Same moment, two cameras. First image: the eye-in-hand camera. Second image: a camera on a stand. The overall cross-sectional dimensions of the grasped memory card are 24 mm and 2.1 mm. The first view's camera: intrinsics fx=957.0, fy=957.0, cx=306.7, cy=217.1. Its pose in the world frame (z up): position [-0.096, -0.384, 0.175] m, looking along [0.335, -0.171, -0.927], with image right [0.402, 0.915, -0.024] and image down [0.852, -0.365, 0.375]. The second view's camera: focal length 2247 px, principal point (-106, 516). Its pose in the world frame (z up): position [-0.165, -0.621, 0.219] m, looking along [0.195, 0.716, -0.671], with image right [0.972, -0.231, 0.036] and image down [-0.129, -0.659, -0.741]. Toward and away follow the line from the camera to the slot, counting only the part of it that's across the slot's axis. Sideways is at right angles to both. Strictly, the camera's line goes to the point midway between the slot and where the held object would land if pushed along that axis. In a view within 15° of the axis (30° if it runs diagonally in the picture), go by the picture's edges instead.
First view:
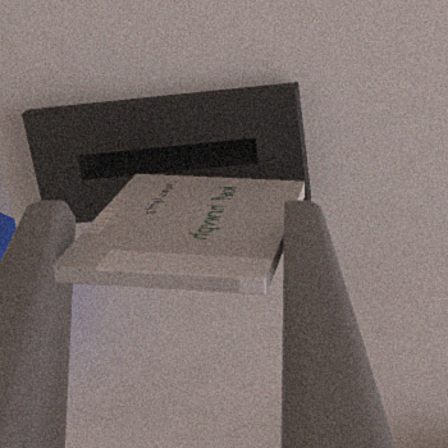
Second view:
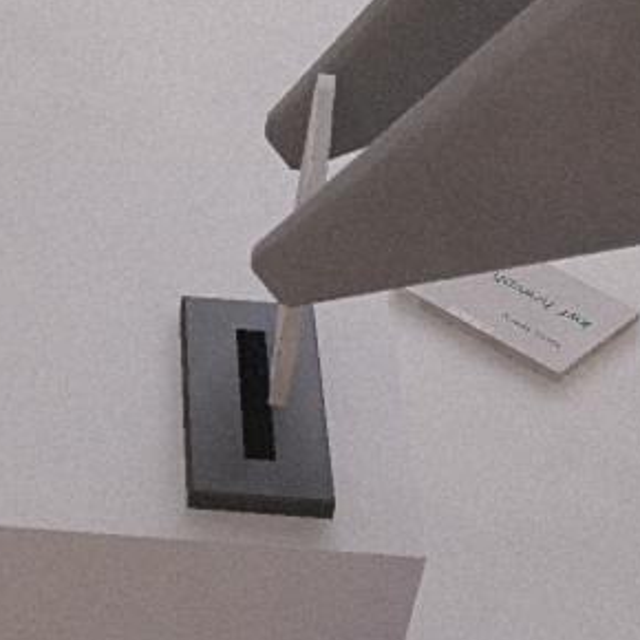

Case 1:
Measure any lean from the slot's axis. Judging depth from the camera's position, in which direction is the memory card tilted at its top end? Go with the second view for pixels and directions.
Toward the camera's position
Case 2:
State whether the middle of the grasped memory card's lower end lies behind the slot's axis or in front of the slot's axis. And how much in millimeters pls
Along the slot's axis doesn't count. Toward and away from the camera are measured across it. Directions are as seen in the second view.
7.8 mm behind
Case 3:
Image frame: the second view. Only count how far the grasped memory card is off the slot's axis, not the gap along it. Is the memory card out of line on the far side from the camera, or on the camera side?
On the far side from the camera, 7.8 mm.
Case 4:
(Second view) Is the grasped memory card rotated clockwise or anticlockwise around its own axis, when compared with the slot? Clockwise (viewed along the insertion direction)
clockwise
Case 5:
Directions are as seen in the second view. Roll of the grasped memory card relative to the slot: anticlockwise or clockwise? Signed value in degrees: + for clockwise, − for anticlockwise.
6
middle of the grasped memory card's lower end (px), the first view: (220, 184)
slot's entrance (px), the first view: (167, 159)
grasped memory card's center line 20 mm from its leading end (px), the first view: (185, 238)
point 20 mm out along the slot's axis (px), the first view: (142, 211)
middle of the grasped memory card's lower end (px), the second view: (283, 339)
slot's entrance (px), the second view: (255, 392)
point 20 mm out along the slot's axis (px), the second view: (279, 260)
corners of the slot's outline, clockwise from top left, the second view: (235, 328), (265, 330), (276, 461), (244, 458)
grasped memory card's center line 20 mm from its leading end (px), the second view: (306, 216)
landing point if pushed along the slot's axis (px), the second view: (279, 358)
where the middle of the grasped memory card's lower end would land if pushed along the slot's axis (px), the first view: (222, 177)
